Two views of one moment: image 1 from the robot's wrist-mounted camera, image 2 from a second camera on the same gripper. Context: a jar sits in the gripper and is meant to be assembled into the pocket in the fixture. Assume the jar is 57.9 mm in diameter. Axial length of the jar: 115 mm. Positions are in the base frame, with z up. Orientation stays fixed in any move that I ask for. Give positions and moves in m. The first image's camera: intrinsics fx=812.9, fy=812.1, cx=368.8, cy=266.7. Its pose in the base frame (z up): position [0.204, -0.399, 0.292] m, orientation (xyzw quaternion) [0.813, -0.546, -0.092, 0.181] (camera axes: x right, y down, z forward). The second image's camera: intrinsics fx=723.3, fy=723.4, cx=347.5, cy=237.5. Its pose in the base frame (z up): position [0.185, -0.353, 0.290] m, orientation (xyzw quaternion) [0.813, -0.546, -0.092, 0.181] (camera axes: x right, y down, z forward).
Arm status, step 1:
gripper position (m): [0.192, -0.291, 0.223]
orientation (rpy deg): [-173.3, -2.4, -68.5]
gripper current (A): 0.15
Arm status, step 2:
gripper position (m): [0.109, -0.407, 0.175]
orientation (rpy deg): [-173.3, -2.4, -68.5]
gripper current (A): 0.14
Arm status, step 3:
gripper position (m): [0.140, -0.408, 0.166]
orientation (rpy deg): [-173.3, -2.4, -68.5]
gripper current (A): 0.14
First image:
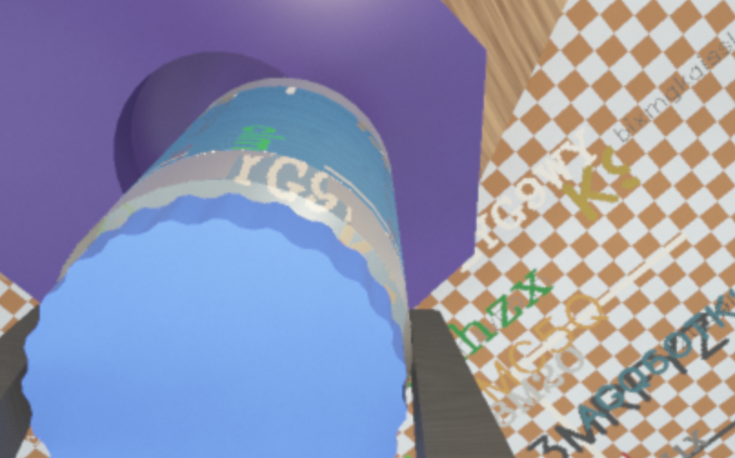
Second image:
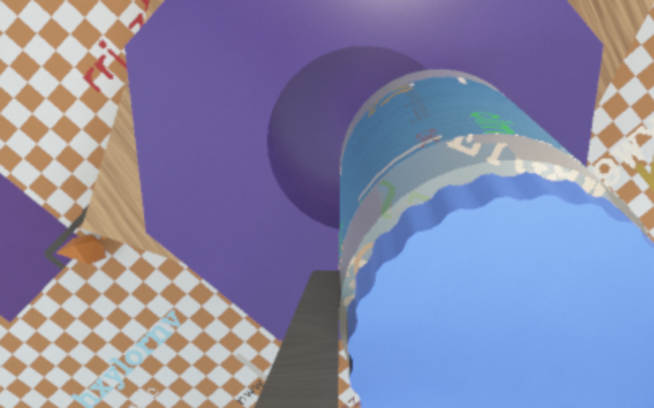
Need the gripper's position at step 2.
[0.109, -0.407, 0.175]
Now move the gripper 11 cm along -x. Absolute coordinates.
[0.030, -0.408, 0.166]
